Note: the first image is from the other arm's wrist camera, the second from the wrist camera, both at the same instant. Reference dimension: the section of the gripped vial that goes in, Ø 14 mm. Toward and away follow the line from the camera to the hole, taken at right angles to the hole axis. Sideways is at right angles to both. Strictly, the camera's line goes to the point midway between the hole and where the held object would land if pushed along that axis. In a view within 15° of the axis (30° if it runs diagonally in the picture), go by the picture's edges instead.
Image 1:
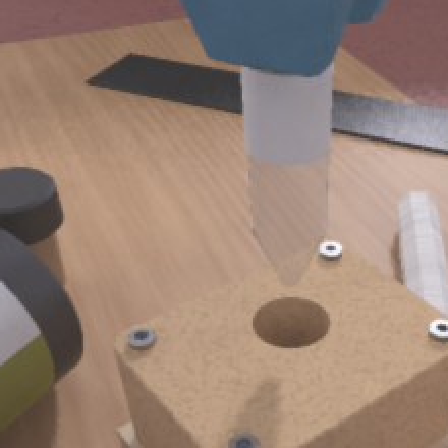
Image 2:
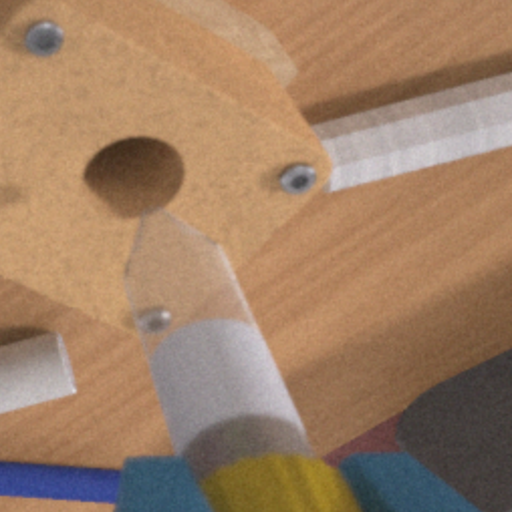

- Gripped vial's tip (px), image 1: [290, 281]
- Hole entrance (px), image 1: [291, 321]
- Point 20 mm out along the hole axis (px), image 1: [290, 239]
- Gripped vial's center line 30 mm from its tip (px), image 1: [287, 136]
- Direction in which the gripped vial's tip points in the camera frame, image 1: [-0.02, 0.71, 0.70]
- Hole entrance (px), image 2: [133, 178]
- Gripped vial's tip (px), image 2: [153, 215]
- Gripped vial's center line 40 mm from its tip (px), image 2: [237, 437]
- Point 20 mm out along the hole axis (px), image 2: [165, 265]
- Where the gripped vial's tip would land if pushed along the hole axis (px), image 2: [138, 176]
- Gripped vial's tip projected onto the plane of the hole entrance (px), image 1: [290, 319]

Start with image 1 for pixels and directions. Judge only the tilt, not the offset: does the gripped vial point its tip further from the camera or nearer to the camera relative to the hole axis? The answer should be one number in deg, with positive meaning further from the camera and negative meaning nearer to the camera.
0

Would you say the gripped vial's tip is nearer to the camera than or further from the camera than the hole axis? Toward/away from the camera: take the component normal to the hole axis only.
Further

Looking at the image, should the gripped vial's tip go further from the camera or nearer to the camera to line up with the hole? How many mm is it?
Nearer, 0.9 mm

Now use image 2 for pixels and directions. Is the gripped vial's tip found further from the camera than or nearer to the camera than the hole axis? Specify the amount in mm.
Nearer, 0.1 mm

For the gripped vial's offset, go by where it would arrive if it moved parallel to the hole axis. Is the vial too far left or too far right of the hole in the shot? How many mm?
Right, 0.9 mm
